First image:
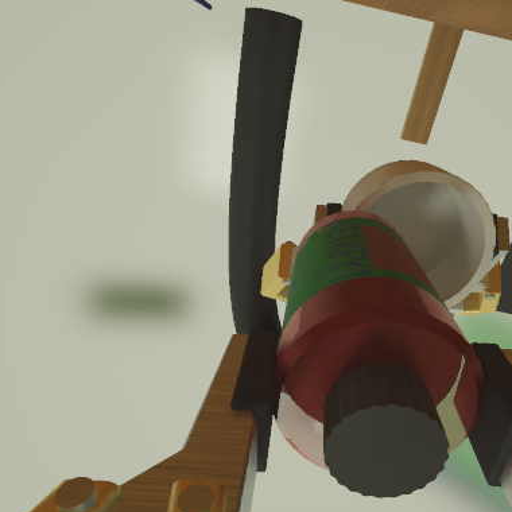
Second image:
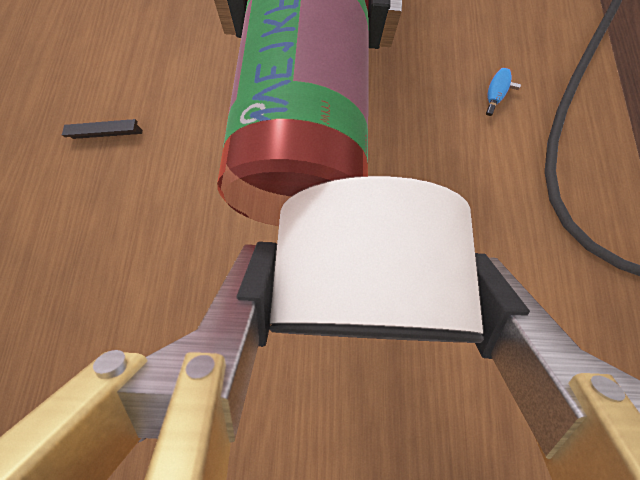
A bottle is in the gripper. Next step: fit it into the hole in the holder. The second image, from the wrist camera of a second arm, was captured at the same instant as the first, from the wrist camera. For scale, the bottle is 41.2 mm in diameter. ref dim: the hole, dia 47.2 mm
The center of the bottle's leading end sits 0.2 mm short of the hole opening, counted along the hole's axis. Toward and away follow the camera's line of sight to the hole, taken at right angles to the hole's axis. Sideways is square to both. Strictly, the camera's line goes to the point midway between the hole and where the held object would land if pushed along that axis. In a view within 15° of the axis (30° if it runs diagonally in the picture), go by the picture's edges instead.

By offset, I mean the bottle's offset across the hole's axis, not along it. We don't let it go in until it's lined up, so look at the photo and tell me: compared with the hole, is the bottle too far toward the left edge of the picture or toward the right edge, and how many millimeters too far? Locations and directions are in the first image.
Toward the left edge, 23.8 mm

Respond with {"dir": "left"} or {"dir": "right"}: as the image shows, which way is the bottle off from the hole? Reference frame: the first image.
{"dir": "left"}

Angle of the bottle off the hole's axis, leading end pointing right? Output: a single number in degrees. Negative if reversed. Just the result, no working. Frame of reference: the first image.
0

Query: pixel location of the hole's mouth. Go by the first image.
x=417, y=250

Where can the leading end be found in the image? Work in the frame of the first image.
x=350, y=265

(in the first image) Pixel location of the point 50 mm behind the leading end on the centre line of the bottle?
x=362, y=328

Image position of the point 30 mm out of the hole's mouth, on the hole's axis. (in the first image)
x=437, y=280

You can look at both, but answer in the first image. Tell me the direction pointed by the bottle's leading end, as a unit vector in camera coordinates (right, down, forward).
[0.05, -0.45, 0.89]

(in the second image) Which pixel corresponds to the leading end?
x=292, y=205

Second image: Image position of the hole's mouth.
x=370, y=220

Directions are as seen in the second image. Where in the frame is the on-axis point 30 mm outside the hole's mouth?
x=370, y=136

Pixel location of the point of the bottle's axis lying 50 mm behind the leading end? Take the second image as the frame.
x=304, y=65

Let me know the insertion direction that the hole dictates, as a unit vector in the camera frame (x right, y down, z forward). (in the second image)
[-0.05, 0.95, -0.30]

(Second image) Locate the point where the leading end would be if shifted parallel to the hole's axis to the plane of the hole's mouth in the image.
x=292, y=206

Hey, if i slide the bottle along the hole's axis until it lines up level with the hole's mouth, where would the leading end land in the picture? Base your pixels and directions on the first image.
x=350, y=265

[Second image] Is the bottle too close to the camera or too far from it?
Too close
